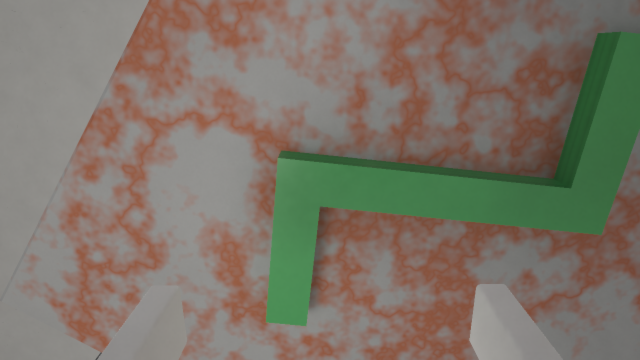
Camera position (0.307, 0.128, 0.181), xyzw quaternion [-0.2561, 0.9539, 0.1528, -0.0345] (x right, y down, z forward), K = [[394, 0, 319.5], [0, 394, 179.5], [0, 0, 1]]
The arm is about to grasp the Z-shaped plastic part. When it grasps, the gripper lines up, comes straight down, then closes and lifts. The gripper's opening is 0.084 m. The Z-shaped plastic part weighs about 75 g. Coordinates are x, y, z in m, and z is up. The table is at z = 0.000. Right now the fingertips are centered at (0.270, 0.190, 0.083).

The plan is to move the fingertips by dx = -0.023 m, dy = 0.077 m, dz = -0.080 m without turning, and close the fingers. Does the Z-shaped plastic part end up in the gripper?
No.
